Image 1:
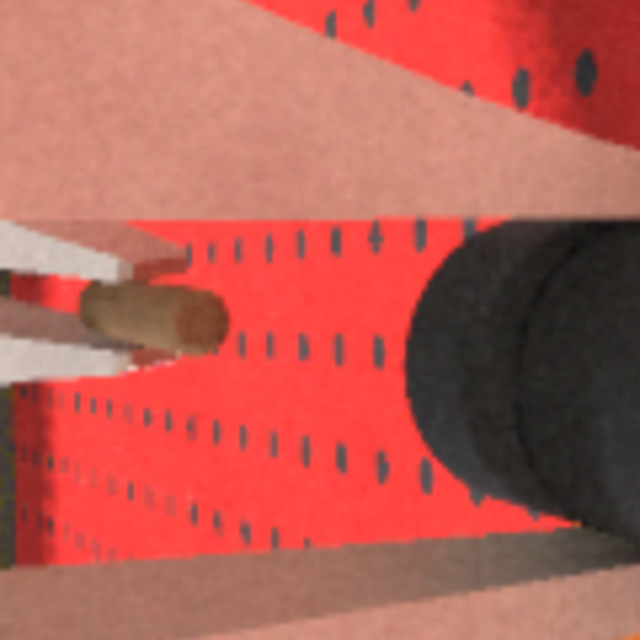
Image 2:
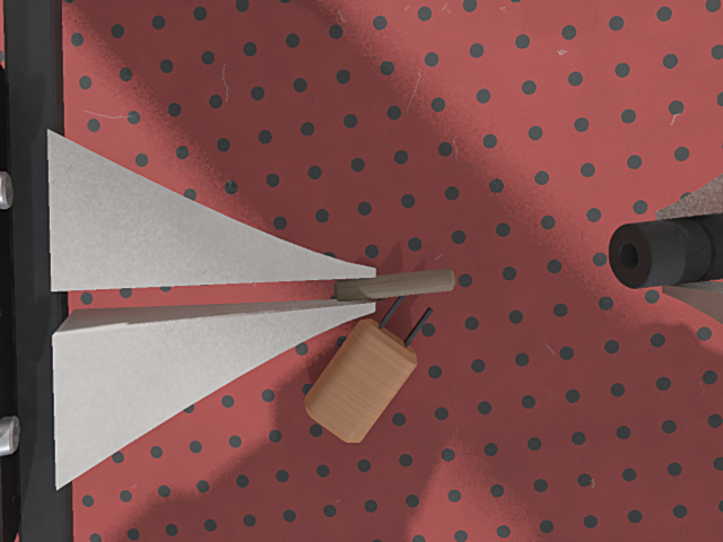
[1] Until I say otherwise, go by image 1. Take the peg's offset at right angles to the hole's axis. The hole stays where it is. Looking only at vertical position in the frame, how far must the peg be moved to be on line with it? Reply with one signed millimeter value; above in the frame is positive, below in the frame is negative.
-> +1 mm
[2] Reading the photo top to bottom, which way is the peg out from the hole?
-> Toward the bottom
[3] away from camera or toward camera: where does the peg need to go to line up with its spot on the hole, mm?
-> away from camera, 5 mm
